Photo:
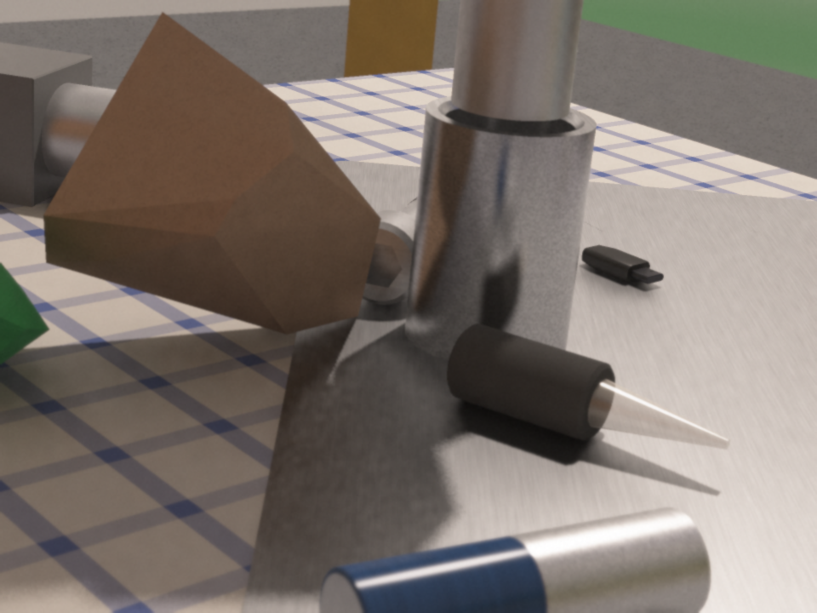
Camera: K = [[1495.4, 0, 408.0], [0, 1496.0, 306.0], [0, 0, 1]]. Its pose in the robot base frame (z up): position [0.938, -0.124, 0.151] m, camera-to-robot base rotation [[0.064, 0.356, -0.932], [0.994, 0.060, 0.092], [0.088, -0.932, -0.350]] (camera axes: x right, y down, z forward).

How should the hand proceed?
It's lined up and straight, so guide it straight in.

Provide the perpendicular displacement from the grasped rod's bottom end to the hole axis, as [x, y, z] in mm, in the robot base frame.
[0.6, 0.4, 0.0]

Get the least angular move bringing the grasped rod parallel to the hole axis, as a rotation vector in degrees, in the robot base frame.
[0, 0, 0]

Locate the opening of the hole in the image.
[511, 115]

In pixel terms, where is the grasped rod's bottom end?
[510, 106]

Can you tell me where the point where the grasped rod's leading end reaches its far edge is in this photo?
[511, 93]

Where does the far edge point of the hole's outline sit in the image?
[512, 100]

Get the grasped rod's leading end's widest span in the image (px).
119

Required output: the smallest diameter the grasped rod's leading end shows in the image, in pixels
26

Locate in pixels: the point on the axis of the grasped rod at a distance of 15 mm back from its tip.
[516, 49]

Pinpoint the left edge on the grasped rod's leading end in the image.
[451, 99]

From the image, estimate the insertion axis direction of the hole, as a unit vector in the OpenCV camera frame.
[-0.09, 0.93, 0.35]

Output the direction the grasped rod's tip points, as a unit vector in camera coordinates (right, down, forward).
[-0.09, 0.93, 0.35]

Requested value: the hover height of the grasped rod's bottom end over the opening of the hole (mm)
2.2

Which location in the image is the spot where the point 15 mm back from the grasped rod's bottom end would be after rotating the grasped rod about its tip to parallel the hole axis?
[516, 49]

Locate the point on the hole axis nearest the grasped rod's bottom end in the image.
[512, 106]

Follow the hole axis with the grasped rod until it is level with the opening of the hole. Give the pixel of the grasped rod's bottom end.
[509, 114]
